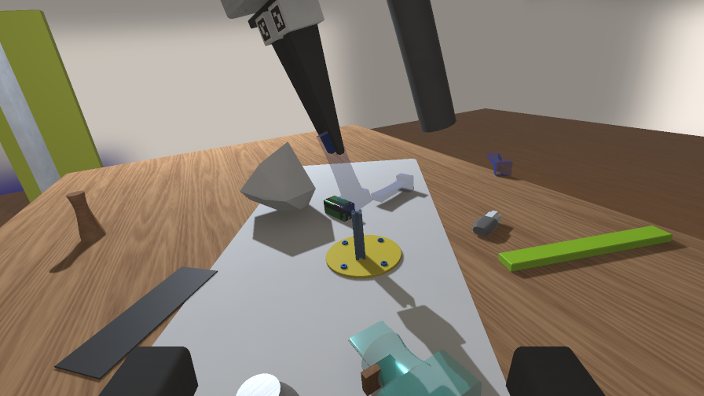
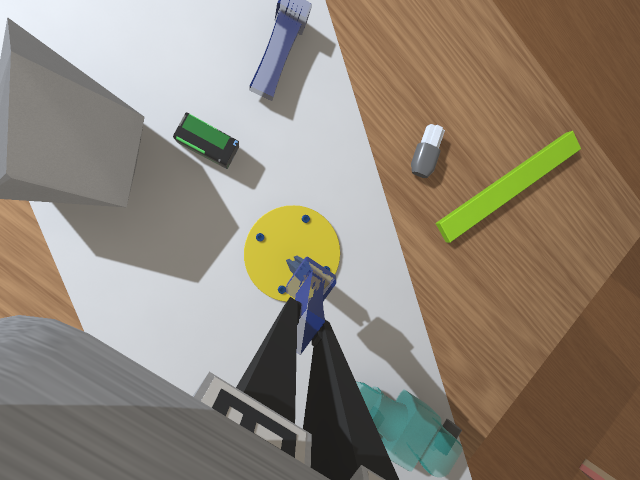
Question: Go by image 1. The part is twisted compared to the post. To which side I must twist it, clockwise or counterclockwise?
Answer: Clockwise
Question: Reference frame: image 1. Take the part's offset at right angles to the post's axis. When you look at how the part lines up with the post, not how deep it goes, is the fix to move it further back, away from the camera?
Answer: Yes
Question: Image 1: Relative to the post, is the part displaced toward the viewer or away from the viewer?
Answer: Toward the viewer
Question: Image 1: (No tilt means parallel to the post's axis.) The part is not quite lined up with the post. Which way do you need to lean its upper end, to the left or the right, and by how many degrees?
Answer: To the right, 16°
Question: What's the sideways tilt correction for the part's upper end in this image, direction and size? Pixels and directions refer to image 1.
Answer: Right, 16°
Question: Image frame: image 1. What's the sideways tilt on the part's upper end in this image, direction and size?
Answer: Left, 16°
